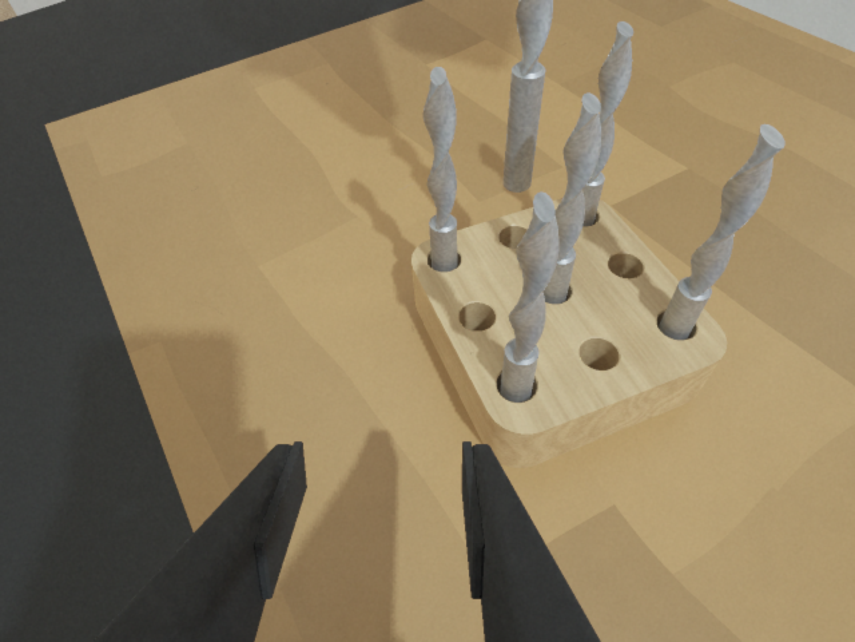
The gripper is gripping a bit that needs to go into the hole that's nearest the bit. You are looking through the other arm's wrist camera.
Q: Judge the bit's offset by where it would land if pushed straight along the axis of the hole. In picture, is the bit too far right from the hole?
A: No

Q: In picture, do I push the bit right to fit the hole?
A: Yes

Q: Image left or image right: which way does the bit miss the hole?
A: Image left
